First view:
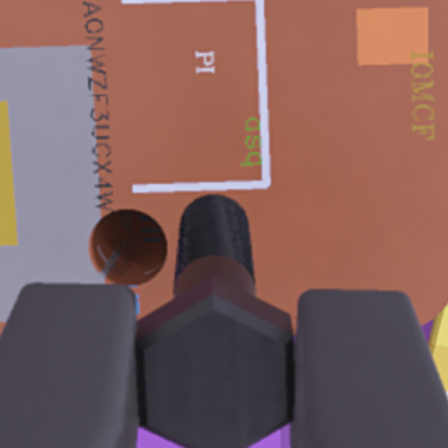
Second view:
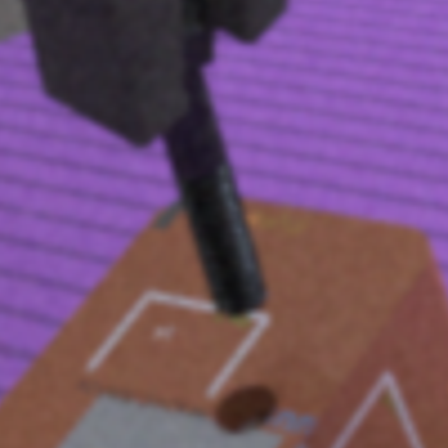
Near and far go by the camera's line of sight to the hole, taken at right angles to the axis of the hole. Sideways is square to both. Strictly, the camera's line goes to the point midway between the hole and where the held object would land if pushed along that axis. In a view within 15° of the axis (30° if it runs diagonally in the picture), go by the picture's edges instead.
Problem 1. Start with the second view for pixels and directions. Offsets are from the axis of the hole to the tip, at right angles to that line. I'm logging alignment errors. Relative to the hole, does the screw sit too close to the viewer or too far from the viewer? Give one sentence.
It sits too far from the viewer.
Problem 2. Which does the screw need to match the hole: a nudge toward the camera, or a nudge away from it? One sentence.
It needs a nudge toward the camera.
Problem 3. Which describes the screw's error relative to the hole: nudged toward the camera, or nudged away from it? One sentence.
It's nudged away from the camera.
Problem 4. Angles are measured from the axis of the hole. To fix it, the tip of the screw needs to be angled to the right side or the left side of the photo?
It needs to be angled to the right side.
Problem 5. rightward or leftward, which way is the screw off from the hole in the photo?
rightward
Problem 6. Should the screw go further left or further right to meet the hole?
left
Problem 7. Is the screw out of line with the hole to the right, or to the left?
right
